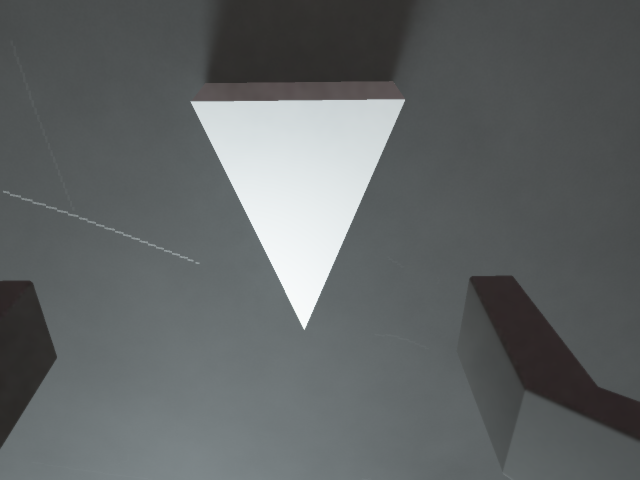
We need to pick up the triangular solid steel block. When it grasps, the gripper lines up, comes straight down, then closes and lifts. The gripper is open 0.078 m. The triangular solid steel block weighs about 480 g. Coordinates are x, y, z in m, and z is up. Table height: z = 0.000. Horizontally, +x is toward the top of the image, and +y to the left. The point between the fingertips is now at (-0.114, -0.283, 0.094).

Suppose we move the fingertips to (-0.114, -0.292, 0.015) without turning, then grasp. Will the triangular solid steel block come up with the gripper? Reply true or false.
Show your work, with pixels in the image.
Open fingertips: (182, 166) and (423, 165)
Their height above the table: 0.015 m
Way in: clear.
The fingers overlap it by 0.009 m from their tips.
Width at the pads: 0.050 m
Once gripped, the pads press on it about 20° from head-on.
Weight: about 480 g
Center of mass: (301, 175), 0.005 m horizontally from the middle of where it's gripped
The pads can hold that.
Answer: true
